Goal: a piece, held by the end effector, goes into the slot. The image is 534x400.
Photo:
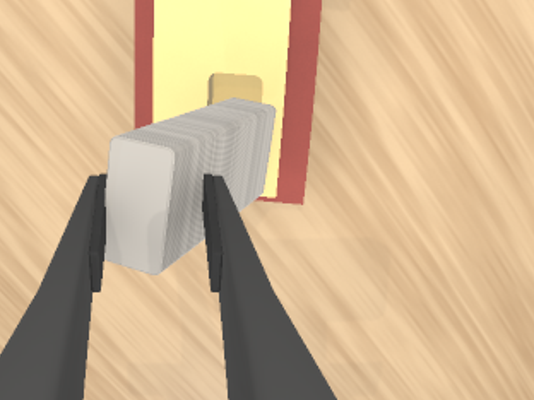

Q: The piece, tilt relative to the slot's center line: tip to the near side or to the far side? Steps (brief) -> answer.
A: Tip at (246, 146)
50 mm back along its center line: (189, 177)
If it were straight, that would be at (234, 209)
The difference has a component of 17.0 px to the near side
At about 3.2 px/mm, that's 17.0 / 3.2 = 5.3 mm
Its tail end leans asin(5.3 / 50) = 6° that way, so its tip points to the far side
Final answer: Far side

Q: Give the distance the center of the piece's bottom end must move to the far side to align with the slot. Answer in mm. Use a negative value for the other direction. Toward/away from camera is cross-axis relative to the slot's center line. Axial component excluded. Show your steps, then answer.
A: Tip at (246, 146), slot at (233, 119)
Gap along the axis ≈ 16.1 mm
Pushed straight in, it lands at (249, 131)
Its miss has a component of 7.2 px to the far side
Scale that way ≈ 2.55 px/mm
Offset = 7.2 / 2.55 = 2.8 mm
Final answer: -2.8

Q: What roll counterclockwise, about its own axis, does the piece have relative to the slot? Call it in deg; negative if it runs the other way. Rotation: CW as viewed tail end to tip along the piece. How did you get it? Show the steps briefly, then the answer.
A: Across its tip, its midline runs from (240, 189) to (253, 102)
Matched to the slot, that would run from (242, 189) to (250, 102)
So it's rolled about 3° clockwise
Final answer: -3

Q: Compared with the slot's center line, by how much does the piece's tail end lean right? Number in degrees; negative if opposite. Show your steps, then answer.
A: Tip at (246, 146)
50 mm back along its center line: (189, 177)
If it were straight, that would be at (234, 209)
The difference has a component of 51.2 px left
At about 3.55 px/mm, that's 51.2 / 3.55 = 14.4 mm
Its tail end leans asin(14.4 / 50) = 17° that way, so its tip points right
Final answer: -17

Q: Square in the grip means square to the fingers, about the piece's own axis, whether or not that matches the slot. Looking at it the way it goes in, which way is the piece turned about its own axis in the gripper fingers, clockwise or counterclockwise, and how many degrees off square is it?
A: 7° clockwise

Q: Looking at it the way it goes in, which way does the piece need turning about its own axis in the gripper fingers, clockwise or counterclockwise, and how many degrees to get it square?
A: 7° counterclockwise
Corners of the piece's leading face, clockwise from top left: (231, 98), (275, 107), (262, 194), (219, 184)
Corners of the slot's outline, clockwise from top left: (208, 72), (263, 76), (257, 166), (205, 161)
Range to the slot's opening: 25.2 cm
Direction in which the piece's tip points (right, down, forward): [0.44, -0.23, 0.87]
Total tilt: 18°
